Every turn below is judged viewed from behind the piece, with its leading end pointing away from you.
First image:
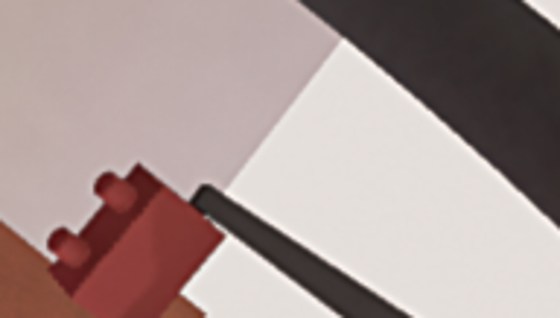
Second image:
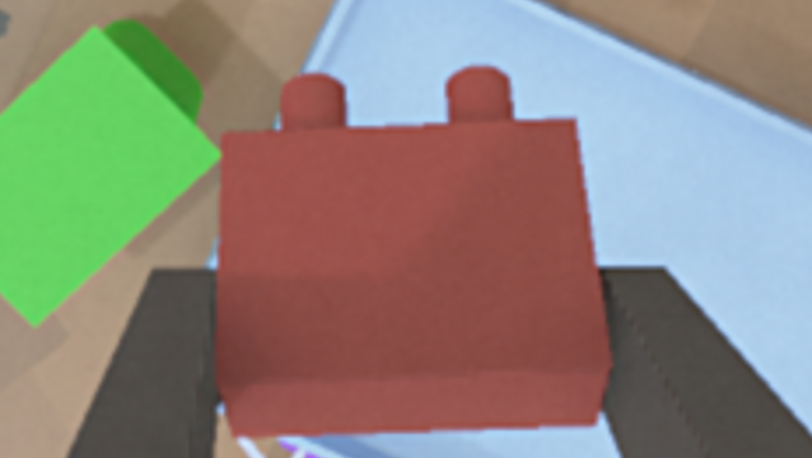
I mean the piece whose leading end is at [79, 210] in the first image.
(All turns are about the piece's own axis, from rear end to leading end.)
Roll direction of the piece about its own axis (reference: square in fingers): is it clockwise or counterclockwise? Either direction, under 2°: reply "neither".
counterclockwise
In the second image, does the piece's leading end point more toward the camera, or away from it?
away
